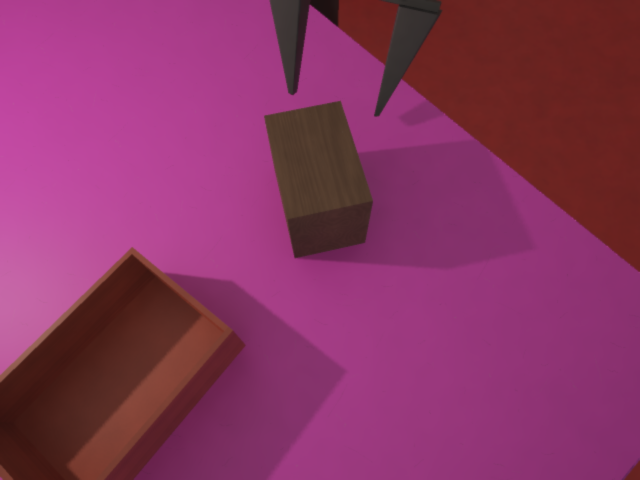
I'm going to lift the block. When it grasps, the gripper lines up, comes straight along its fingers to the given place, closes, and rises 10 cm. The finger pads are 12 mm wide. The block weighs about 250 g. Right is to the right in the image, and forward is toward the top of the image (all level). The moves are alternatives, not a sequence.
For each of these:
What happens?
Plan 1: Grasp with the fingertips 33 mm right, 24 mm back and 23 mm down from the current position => A finger hits the block on the way in.
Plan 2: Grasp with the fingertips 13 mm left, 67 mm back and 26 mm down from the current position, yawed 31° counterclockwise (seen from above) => It's held firmly, and lifts cleanly.
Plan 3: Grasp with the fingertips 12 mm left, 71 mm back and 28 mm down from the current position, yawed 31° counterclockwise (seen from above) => It's held firmly, and lifts cleanly.
